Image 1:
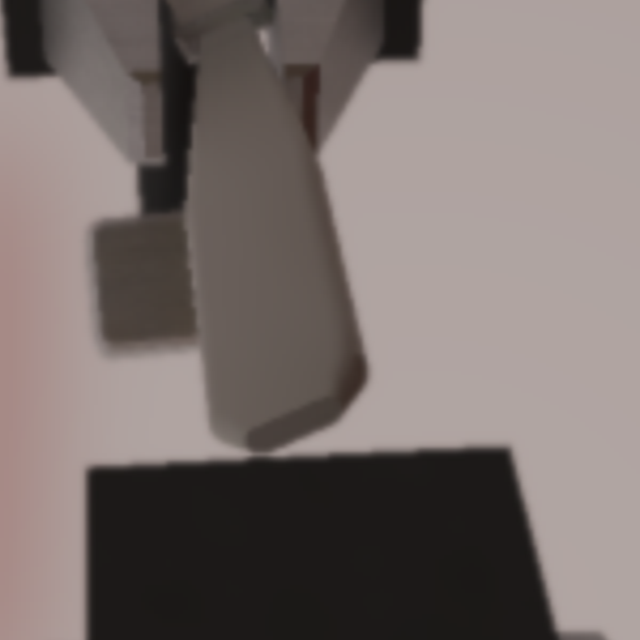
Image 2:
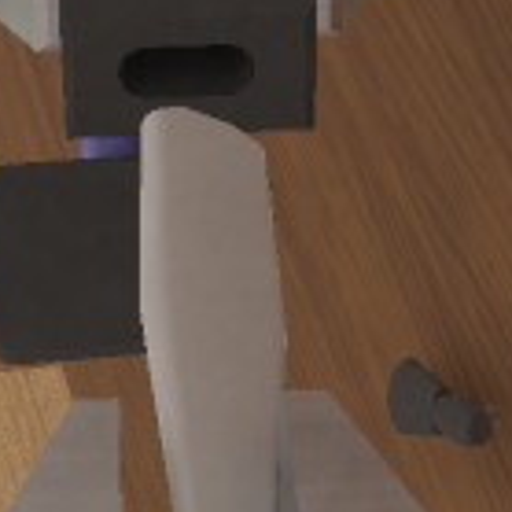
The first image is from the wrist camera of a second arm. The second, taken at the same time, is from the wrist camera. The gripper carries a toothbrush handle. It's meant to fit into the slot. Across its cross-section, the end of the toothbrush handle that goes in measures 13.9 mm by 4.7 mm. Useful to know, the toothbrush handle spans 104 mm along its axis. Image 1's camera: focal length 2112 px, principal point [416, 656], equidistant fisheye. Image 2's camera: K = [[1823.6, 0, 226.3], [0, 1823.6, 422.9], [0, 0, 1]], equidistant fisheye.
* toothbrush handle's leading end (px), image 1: [293, 426]
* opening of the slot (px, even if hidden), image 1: [294, 543]
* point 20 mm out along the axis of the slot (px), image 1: [276, 386]
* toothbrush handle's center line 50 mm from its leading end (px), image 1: [245, 145]
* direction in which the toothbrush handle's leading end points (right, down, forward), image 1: [0.14, 0.64, -0.75]
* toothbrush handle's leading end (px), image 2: [203, 127]
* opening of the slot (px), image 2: [186, 71]
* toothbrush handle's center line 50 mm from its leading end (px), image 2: [217, 391]
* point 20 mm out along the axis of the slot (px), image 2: [194, 154]
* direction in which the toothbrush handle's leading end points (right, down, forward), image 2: [-0.04, -0.58, 0.81]
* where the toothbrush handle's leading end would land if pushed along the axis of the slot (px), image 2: [196, 62]
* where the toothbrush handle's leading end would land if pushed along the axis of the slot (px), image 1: [309, 555]

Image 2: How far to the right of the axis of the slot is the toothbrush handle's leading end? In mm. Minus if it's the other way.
1.2

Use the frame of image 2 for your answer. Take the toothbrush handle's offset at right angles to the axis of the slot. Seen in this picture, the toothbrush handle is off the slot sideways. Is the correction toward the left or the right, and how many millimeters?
Toward the left, 1.2 mm

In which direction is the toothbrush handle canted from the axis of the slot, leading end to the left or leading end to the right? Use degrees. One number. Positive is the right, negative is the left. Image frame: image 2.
1

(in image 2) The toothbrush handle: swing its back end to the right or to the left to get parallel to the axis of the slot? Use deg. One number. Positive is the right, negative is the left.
1

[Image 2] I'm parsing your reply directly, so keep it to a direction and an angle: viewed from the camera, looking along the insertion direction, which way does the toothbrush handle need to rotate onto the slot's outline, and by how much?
counterclockwise 24°

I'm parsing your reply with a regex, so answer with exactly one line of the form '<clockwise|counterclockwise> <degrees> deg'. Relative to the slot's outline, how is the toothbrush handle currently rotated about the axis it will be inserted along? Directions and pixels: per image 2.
clockwise 24 deg

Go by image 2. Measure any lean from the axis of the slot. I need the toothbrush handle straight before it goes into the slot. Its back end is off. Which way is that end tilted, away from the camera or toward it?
Toward the camera.

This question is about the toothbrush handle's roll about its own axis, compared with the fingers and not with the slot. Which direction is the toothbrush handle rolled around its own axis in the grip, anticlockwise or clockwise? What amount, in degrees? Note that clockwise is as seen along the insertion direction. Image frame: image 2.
clockwise, 24°

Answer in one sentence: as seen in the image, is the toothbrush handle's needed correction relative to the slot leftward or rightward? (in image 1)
Its needed correction is leftward.
